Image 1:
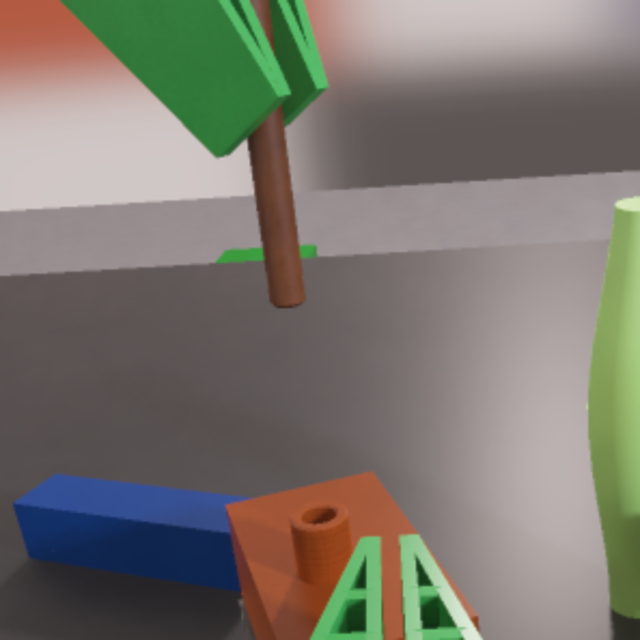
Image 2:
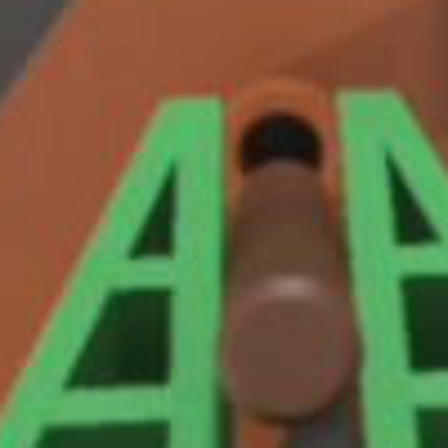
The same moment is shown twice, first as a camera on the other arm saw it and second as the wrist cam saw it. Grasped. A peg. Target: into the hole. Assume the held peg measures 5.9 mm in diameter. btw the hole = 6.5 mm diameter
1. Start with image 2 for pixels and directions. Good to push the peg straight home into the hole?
Yes. It's lined up and straight, so guide it straight in.
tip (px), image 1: (288, 304)
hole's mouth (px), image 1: (318, 513)
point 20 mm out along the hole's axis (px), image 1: (304, 414)
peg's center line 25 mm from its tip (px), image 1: (267, 147)
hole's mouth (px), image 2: (281, 155)
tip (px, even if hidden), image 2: (283, 209)
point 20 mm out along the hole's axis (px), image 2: (282, 178)
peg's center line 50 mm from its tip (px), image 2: (287, 310)
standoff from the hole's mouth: 40 mm
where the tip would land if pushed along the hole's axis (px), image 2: (280, 158)
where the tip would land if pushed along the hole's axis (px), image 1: (317, 513)
